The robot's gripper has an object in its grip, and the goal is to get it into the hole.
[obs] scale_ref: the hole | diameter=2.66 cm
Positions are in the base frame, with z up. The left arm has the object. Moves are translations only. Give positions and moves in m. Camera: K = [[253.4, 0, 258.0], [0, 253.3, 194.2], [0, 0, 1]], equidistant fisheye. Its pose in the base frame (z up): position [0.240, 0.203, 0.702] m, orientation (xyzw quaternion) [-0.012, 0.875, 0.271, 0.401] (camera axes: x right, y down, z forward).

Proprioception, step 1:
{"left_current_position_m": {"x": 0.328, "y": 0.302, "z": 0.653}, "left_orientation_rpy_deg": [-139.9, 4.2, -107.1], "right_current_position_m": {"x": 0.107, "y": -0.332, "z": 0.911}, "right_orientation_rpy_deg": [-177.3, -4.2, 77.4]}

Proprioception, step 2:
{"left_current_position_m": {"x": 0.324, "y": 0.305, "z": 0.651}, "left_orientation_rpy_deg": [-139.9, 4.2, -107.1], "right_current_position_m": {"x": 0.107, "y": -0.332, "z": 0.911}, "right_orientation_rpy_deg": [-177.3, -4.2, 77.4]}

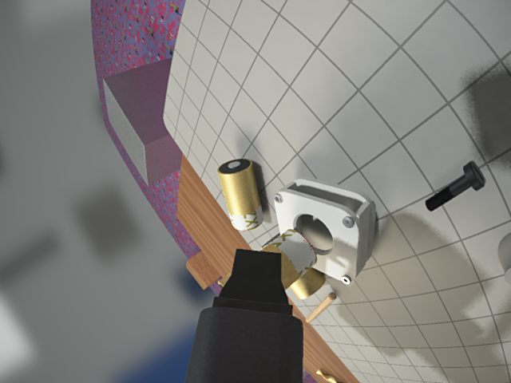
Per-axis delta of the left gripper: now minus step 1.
{"x": -0.004, "y": 0.003, "z": -0.002}
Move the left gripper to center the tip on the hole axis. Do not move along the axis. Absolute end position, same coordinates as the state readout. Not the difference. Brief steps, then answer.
Now at {"x": 0.324, "y": 0.305, "z": 0.651}
Move by {"x": -0.004, "y": -0.006, "z": 0.000}
x: 0.324 - 0.004 = 0.320
y: 0.305 - 0.006 = 0.299
z: 0.651 + 0.000 = 0.651
=> {"x": 0.320, "y": 0.299, "z": 0.651}
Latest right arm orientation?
[-177.3, -4.2, 77.4]
